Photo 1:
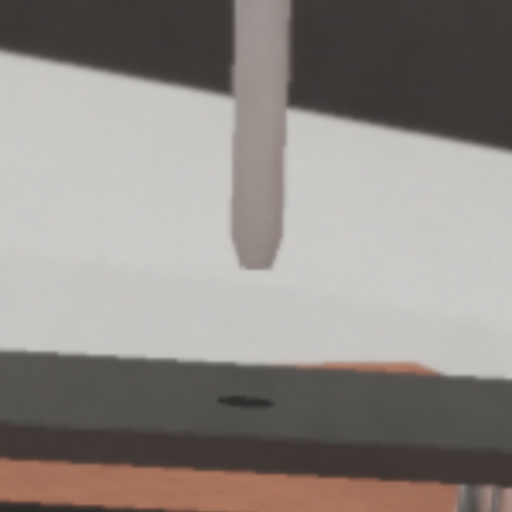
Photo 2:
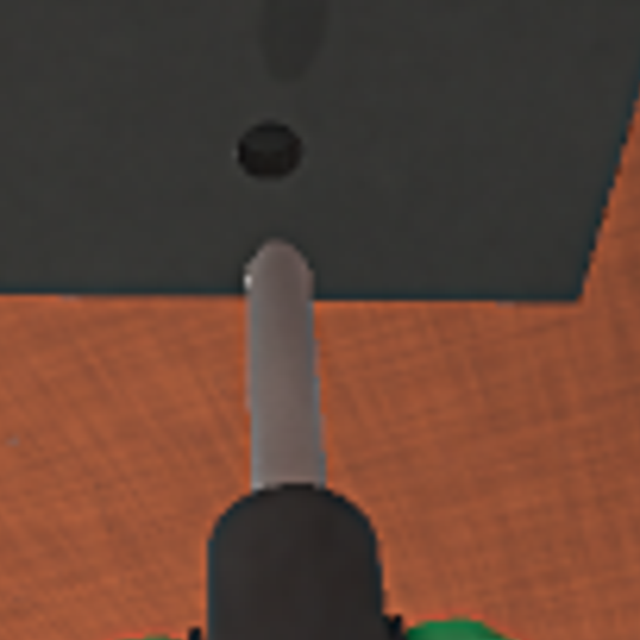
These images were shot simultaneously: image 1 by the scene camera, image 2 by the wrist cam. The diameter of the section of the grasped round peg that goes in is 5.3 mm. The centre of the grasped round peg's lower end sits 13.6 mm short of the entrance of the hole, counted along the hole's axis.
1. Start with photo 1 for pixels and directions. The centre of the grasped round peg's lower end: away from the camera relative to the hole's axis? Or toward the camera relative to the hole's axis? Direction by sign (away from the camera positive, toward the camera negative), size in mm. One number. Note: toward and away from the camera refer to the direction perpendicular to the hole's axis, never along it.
0.0

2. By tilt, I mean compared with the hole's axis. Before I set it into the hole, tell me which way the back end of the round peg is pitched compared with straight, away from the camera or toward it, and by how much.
Away from the camera by 13°
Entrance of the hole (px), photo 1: (246, 402)
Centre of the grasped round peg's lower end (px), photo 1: (256, 268)
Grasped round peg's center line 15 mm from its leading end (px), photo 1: (259, 117)
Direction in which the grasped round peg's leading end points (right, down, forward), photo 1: [-0.03, 1.00, 0.06]
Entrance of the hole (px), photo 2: (269, 152)
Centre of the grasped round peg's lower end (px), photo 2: (277, 259)
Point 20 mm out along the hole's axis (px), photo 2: (280, 312)
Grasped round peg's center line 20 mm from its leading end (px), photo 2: (284, 390)
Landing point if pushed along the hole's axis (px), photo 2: (270, 152)
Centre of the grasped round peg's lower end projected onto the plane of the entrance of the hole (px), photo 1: (246, 402)
